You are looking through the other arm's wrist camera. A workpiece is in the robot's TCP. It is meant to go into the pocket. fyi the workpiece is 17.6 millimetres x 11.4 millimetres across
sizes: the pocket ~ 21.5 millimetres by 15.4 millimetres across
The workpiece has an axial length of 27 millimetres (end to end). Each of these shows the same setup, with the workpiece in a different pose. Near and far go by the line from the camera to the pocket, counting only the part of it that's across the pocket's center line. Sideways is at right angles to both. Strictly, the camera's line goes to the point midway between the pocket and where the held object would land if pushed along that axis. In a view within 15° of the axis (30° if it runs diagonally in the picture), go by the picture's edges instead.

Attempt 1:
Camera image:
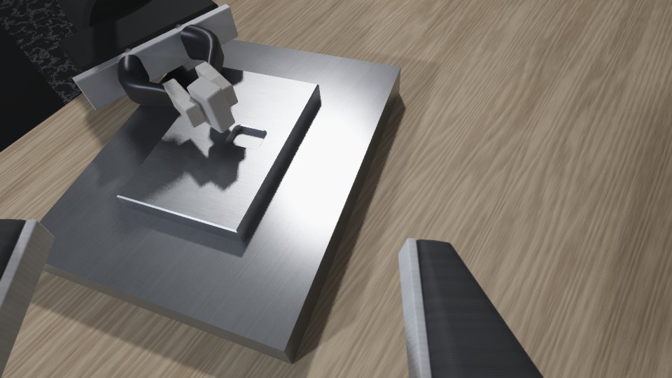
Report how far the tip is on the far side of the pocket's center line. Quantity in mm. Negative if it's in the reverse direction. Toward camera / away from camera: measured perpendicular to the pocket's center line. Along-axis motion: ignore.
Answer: 6

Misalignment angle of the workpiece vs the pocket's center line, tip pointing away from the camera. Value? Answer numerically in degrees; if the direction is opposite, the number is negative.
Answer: 1
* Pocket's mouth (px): [246, 136]
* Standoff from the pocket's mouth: 13 mm

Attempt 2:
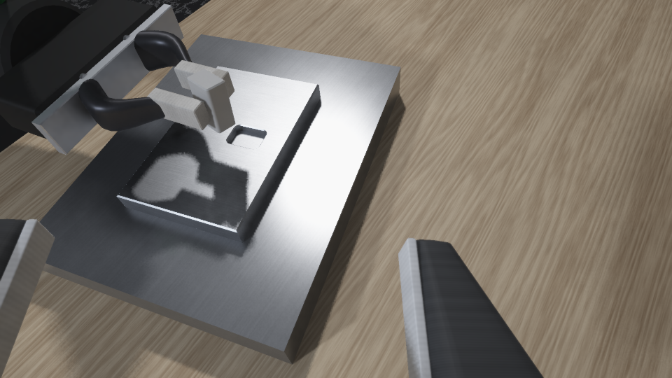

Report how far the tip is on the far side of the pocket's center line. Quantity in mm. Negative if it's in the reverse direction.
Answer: -11

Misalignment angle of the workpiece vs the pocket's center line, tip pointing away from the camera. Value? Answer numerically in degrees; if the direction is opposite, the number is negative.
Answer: -6
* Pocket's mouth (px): [246, 136]
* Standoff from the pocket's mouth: 28 mm

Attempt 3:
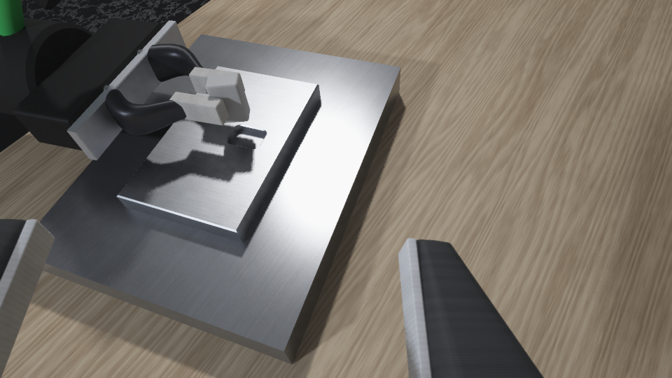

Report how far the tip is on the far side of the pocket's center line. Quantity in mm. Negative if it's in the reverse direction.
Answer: 7

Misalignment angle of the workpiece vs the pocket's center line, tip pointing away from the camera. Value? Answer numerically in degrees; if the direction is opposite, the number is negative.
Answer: -2
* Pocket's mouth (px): [246, 136]
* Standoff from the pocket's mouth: 11 mm

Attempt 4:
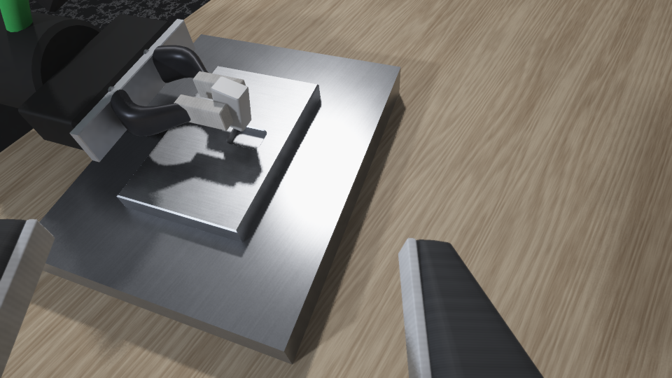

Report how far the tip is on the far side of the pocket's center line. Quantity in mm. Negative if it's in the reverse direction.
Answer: 3

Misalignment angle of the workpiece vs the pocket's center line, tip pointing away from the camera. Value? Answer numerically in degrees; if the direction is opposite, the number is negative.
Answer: 8
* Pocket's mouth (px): [246, 136]
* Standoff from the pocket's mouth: 12 mm

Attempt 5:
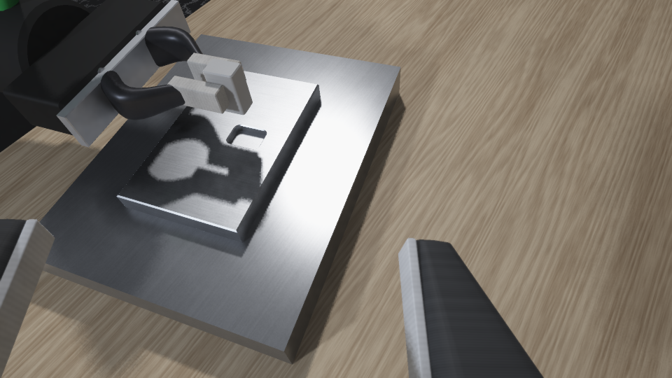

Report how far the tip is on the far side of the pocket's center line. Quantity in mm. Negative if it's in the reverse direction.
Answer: 0

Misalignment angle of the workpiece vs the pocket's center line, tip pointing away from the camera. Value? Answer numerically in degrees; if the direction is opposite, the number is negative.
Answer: 0
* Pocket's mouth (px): [246, 136]
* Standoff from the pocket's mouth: 25 mm

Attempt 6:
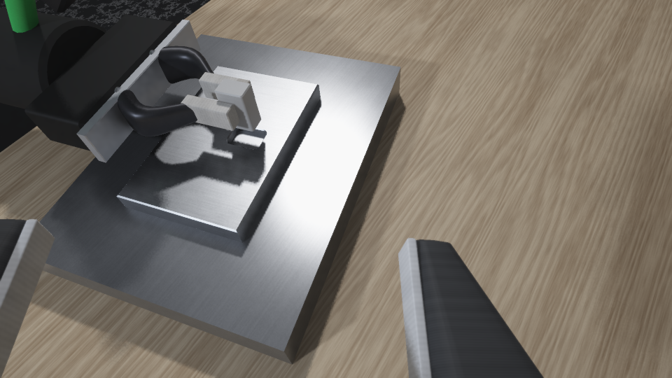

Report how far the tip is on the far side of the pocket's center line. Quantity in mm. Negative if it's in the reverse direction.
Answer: 0

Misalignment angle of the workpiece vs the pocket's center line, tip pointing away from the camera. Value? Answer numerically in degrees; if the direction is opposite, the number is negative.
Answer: 0
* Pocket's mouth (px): [246, 136]
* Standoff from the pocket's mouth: 11 mm

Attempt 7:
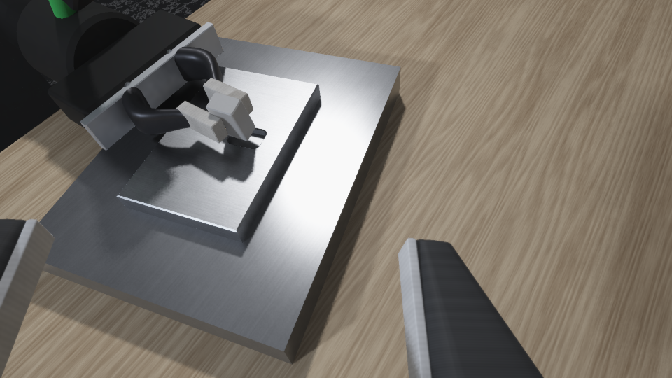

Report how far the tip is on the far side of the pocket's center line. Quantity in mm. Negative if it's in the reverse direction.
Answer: 2

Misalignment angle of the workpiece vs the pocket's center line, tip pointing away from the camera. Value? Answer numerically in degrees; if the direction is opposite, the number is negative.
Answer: 8
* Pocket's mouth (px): [246, 136]
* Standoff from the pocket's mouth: 5 mm

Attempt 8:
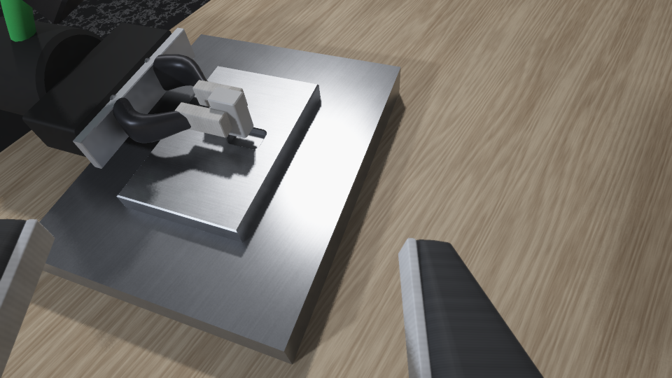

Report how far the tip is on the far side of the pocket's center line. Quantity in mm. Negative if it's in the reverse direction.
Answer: 3

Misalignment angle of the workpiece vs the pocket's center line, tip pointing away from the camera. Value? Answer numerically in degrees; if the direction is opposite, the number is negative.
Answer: 0
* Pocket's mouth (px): [246, 136]
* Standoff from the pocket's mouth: 5 mm
